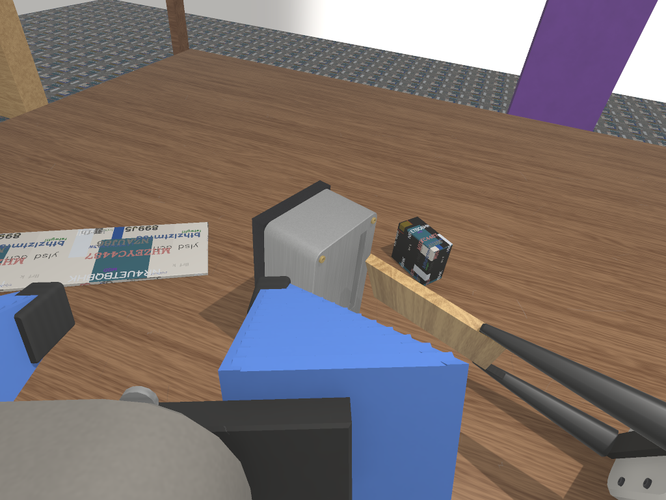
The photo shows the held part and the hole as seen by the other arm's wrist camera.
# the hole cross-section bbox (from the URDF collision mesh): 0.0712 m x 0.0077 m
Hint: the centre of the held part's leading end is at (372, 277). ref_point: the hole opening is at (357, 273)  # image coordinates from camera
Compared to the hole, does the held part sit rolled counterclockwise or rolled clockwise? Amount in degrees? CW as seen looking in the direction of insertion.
29° counterclockwise
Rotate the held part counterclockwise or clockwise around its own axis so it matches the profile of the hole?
Clockwise
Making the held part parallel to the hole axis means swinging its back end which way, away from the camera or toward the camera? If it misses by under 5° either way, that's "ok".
ok
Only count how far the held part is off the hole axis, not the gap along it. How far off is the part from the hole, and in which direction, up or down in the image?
3 mm up
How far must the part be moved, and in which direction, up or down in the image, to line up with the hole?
3 mm down
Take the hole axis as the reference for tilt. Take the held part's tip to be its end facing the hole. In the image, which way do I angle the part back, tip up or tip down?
Tip down
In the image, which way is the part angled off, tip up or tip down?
Tip up
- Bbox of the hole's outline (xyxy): [348, 229, 367, 311]
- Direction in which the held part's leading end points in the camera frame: [-0.79, -0.50, 0.37]
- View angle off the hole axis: 69°
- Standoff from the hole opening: 10 mm
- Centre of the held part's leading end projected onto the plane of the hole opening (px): (360, 270)
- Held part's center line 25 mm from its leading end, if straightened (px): (403, 295)
